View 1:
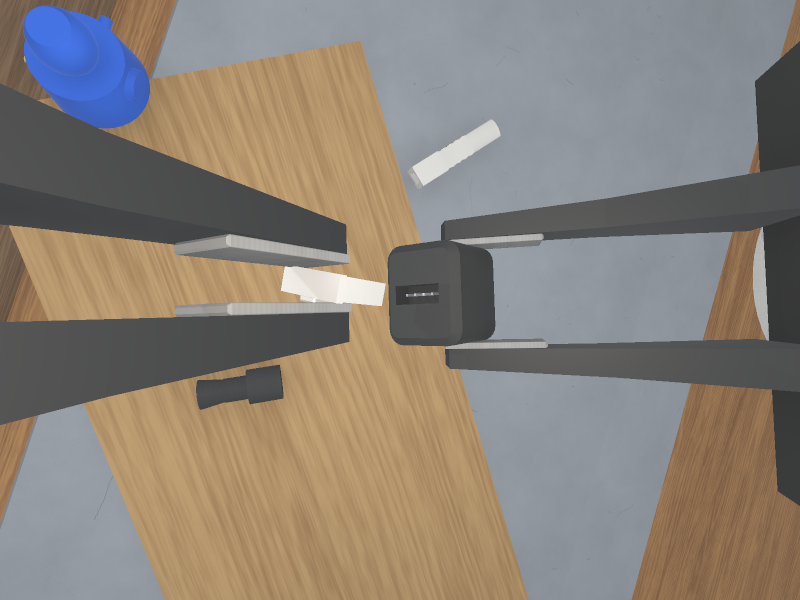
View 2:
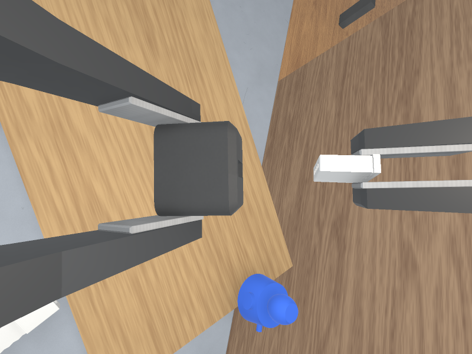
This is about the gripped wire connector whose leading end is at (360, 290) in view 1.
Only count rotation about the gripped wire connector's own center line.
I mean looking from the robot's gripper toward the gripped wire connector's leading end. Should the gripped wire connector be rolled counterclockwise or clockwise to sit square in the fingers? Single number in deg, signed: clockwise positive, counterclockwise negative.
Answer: -12
